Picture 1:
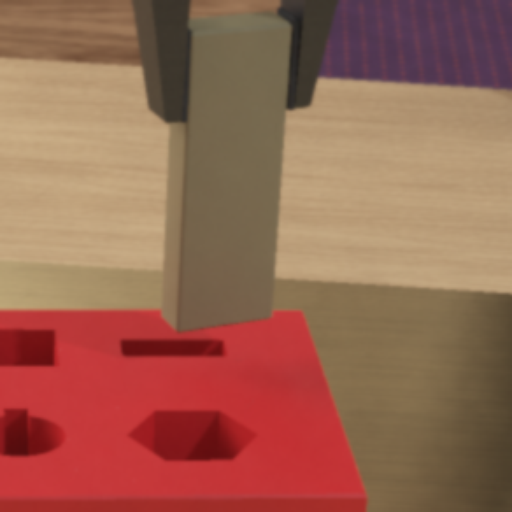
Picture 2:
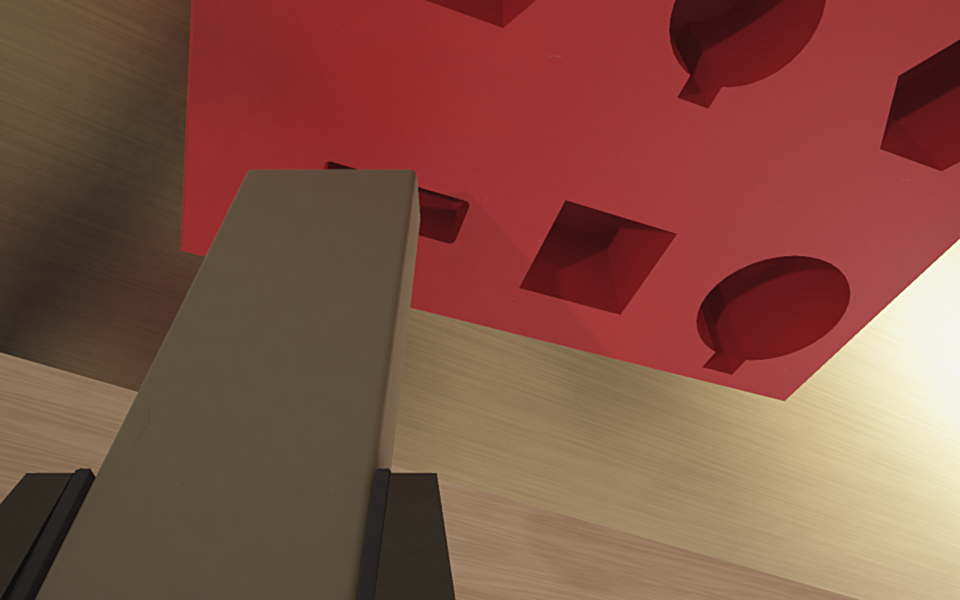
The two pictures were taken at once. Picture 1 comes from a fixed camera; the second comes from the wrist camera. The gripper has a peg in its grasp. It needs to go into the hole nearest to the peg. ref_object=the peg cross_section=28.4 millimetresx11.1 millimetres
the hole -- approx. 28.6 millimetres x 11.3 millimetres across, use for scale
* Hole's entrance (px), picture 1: (173,348)
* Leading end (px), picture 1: (216,319)
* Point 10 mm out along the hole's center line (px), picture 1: (174,313)
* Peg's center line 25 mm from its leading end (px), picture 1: (221,232)
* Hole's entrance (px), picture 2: (392,204)
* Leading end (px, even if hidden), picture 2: (336,194)
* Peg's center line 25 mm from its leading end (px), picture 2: (308,290)
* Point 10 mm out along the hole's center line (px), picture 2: (387,236)
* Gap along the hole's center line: 11.7 mm
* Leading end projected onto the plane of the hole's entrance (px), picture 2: (347,158)
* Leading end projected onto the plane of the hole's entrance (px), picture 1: (214,359)

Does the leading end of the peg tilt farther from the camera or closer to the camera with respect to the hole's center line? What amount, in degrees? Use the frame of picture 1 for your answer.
2° farther

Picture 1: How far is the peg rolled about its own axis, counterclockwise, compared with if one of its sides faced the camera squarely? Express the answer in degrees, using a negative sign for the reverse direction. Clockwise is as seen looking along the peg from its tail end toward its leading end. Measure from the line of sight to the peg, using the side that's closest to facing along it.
+26

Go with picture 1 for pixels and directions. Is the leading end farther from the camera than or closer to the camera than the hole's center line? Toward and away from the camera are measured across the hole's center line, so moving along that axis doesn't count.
Closer

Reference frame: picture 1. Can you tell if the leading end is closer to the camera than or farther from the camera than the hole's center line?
Closer

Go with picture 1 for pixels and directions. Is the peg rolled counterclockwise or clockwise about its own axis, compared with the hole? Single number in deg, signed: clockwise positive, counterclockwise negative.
-19

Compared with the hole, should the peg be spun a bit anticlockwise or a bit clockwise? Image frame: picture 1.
clockwise

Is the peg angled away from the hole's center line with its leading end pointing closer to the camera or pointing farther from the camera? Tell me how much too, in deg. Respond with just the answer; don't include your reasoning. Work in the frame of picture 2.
2° farther

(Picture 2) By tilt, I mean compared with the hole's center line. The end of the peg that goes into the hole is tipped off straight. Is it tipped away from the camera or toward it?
away
